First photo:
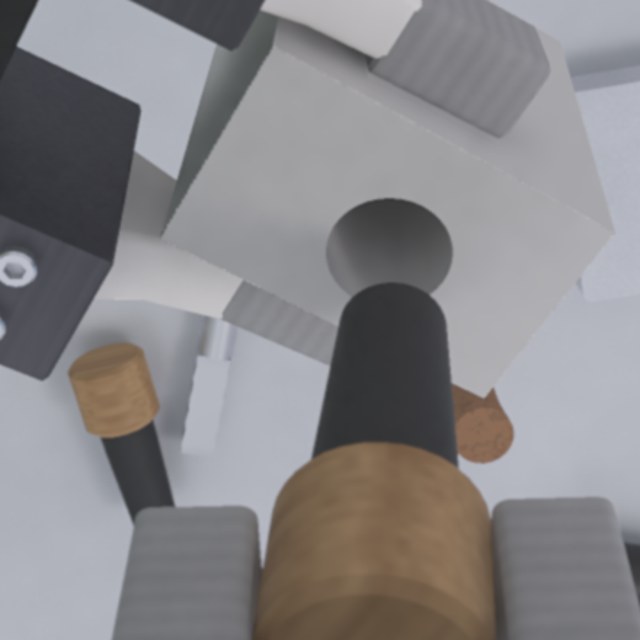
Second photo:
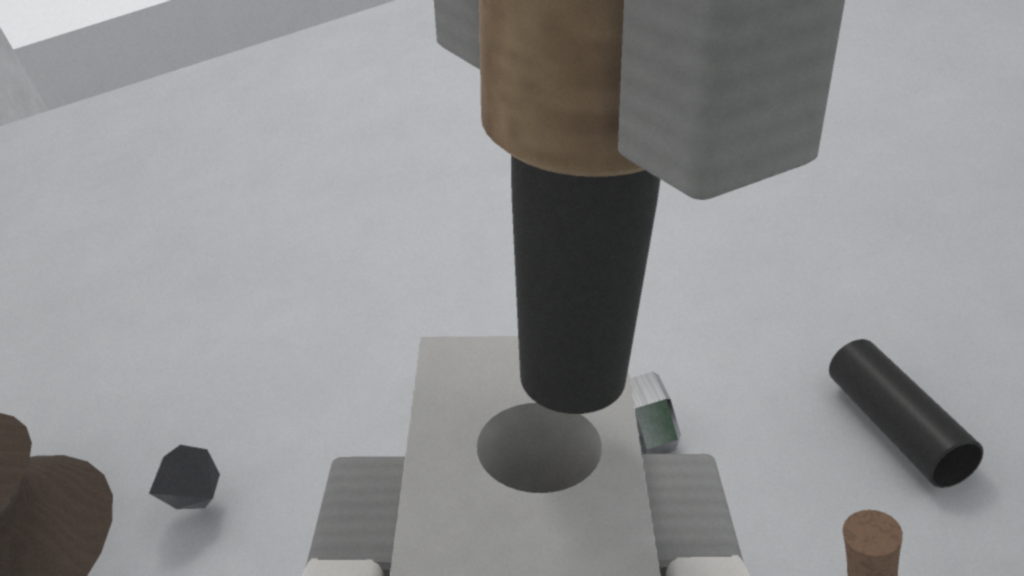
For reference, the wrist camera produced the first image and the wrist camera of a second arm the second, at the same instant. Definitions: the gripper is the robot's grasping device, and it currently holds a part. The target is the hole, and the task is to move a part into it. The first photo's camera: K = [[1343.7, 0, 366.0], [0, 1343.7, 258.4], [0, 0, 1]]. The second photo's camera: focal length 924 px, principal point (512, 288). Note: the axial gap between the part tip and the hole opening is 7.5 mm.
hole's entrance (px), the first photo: (389, 253)
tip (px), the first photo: (393, 328)
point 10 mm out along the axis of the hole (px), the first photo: (389, 305)
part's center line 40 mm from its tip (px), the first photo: (375, 621)
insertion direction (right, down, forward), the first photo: [0.01, -0.52, 0.86]
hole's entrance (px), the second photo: (539, 445)
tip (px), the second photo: (572, 376)
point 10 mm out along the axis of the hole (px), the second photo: (539, 374)
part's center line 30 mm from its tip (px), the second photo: (589, 114)
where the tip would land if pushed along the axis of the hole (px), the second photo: (571, 428)
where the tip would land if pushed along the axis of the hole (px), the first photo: (392, 288)
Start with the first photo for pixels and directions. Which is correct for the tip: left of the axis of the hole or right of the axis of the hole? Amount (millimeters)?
right, 0.4 mm
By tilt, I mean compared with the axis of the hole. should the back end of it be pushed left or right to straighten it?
right
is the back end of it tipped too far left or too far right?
left
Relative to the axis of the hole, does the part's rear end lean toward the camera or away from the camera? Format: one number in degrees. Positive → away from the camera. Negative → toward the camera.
0
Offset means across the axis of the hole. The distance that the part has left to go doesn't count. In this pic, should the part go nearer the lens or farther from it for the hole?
Nearer
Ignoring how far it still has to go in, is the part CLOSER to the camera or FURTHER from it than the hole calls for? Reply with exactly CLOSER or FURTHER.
FURTHER
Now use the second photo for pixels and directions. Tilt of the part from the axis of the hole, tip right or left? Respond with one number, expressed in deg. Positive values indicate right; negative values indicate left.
-1
